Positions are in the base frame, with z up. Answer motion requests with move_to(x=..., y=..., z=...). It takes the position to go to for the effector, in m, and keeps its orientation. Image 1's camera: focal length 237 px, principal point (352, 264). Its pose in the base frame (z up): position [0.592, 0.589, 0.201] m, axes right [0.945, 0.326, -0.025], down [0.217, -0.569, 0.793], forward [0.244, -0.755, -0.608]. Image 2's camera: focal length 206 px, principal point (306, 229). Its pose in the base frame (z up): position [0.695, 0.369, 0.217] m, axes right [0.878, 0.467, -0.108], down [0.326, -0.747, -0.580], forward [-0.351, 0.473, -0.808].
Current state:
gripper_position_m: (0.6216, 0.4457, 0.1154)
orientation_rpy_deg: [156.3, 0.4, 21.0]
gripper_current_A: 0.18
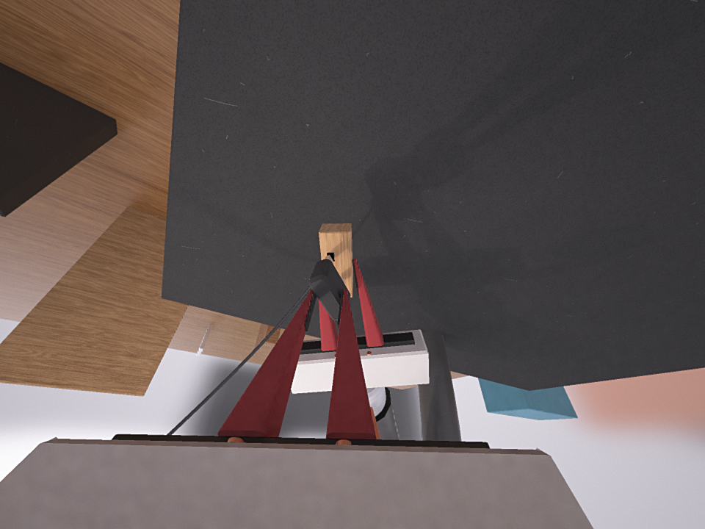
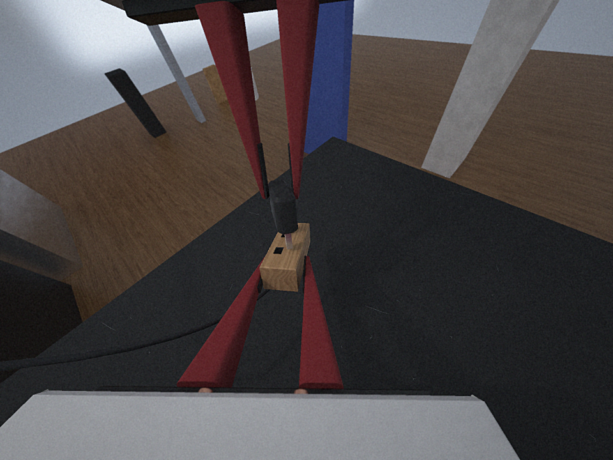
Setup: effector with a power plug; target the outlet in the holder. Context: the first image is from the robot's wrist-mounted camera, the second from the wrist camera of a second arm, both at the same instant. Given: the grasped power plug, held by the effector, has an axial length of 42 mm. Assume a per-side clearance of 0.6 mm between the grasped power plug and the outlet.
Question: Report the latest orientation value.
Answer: [156.3, 0.4, 21.0]
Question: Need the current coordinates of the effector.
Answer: (0.6216, 0.4457, 0.1154)
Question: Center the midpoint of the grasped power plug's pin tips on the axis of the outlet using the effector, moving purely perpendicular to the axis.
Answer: move_to(x=0.6185, y=0.4438, z=0.1157)
